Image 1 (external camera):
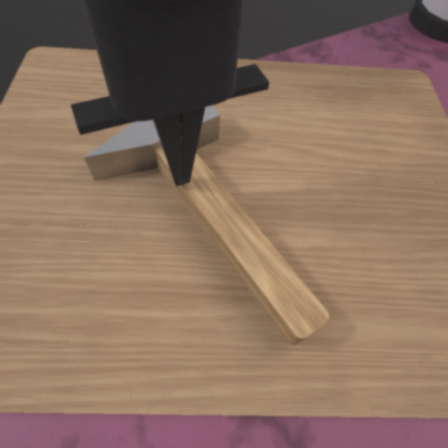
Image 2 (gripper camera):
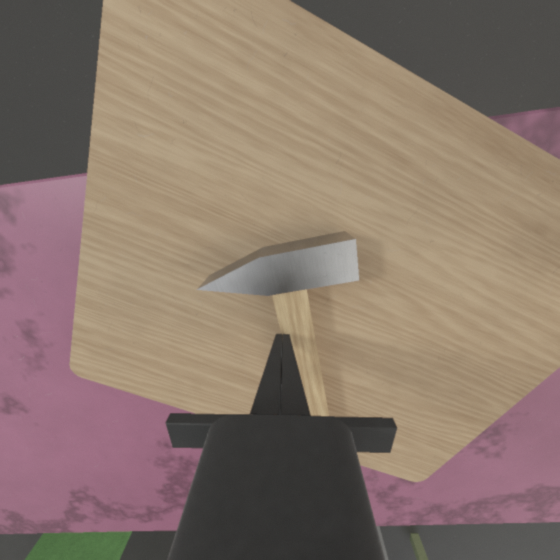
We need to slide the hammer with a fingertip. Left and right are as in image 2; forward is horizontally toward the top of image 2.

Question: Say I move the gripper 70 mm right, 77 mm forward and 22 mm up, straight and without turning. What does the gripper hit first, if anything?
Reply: Nothing

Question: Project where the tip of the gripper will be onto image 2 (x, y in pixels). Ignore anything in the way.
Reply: (401, 252)
